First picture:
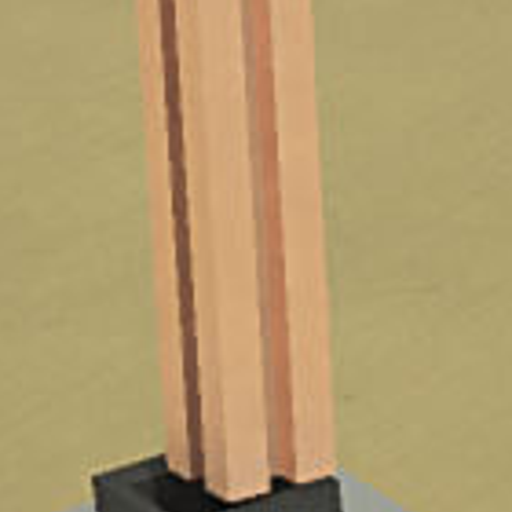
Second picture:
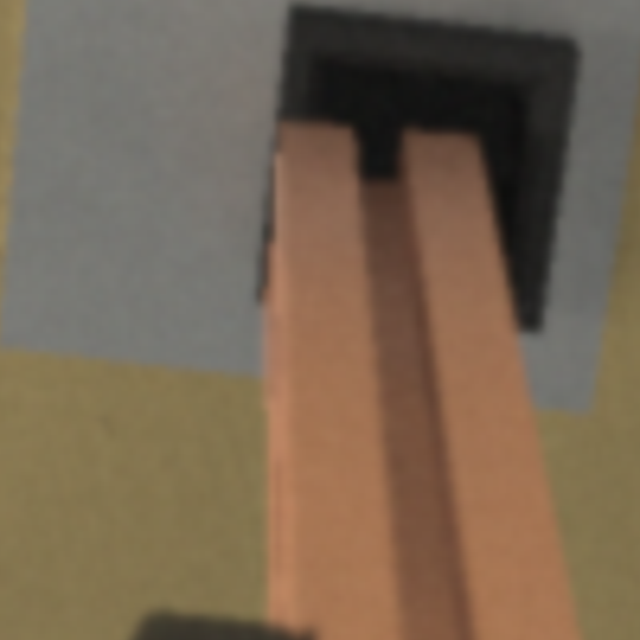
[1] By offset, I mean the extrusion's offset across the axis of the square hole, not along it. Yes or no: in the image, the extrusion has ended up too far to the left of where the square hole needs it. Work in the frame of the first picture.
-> No
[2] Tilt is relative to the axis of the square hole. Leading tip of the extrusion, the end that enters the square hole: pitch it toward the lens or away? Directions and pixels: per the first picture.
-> Away
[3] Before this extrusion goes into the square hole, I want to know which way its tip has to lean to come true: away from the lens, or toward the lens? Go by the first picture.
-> Away from the lens
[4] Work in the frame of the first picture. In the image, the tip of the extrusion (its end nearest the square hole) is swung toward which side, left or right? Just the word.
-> left
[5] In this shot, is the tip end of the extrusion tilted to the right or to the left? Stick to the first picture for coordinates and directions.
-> It's tilted to the left.
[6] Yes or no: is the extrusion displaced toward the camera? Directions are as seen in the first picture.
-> Yes
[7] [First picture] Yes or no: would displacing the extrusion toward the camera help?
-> No
